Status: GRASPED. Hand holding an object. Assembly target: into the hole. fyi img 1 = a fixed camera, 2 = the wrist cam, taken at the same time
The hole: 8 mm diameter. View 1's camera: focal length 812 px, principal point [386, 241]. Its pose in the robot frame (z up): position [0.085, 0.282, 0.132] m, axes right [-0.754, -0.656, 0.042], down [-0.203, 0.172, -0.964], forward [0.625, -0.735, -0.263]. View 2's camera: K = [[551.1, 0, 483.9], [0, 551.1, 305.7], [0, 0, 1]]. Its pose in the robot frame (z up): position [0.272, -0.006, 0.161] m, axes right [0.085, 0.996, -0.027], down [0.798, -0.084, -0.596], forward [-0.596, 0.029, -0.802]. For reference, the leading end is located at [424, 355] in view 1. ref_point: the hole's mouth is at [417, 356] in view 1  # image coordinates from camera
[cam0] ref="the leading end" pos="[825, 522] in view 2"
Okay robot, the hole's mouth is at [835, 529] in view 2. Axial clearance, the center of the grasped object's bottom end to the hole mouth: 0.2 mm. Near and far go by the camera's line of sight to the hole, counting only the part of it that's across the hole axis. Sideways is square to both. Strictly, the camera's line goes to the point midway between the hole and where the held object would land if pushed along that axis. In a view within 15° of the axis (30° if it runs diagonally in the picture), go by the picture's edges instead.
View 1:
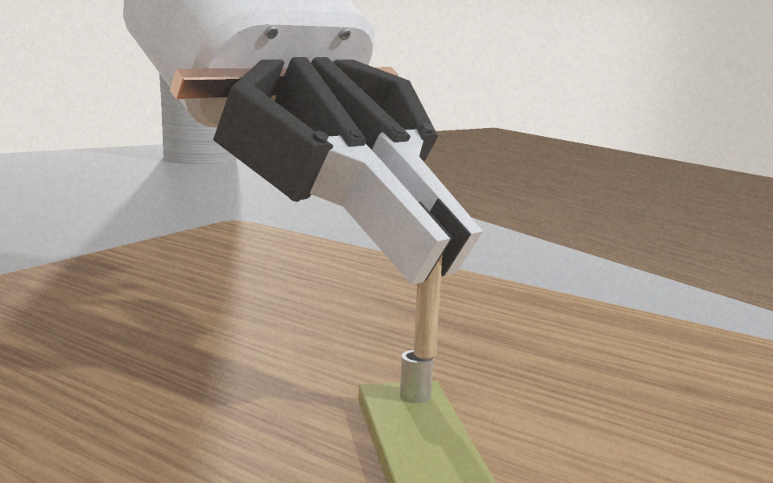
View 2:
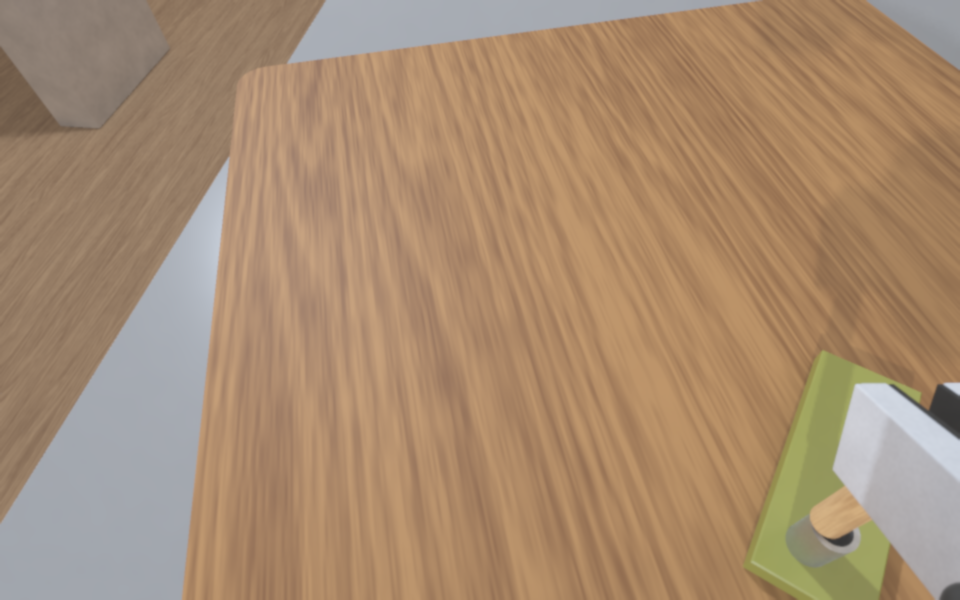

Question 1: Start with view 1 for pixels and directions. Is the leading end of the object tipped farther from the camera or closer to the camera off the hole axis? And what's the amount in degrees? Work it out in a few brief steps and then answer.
If it were straight, the object would be seen about 67° from end-on
It's seen about 67° from end-on
Its tail end leans 67 - 67 = 0°
=> 0°
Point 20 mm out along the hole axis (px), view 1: [420, 301]
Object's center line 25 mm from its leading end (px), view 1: [428, 286]
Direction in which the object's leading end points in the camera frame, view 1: [-0.04, 0.96, 0.26]
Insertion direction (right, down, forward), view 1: [-0.04, 0.96, 0.26]
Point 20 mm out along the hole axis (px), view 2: [882, 502]
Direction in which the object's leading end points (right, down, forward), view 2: [0.03, 0.60, 0.80]
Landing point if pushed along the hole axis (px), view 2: [825, 522]
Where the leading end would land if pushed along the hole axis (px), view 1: [424, 356]
